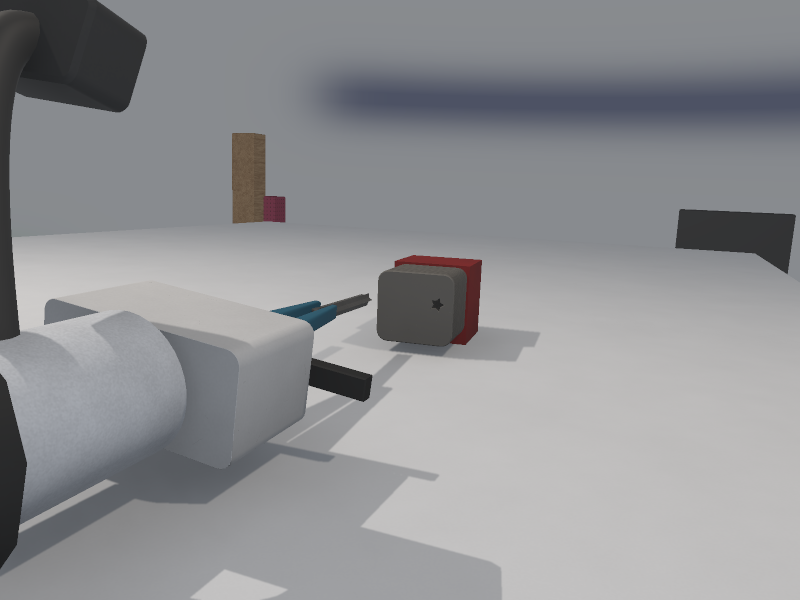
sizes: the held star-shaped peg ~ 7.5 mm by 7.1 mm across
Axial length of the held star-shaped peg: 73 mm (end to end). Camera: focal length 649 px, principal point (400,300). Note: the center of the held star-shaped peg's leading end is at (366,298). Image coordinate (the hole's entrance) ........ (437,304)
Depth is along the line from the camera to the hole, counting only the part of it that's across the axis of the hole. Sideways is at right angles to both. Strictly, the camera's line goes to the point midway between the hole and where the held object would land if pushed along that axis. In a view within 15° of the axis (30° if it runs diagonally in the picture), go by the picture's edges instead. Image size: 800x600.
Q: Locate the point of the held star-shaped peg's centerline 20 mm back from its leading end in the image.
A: (354,302)
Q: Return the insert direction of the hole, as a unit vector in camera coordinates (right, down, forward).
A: [0.29, -0.15, 0.94]
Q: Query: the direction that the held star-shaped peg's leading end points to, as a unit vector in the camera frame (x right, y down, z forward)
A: [0.29, -0.11, 0.95]
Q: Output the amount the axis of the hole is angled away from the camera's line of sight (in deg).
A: 17
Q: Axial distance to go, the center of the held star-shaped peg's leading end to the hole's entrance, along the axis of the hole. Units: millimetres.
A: 9.4 mm
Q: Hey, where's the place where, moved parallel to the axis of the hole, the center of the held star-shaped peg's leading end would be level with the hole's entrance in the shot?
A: (371,296)
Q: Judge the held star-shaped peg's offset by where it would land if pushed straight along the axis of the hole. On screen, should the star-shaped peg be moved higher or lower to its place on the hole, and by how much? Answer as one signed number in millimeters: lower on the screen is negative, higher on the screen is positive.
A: -23.2 mm
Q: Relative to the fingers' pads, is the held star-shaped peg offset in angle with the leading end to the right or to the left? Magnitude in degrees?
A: 5° left
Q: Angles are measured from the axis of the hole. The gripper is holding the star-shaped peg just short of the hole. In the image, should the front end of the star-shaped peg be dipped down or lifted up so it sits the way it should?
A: up
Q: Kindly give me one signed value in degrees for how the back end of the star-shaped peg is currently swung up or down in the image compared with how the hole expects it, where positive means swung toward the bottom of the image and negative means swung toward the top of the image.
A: -2°
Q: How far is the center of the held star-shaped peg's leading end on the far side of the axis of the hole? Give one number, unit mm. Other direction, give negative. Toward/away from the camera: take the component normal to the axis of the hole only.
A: +34.2
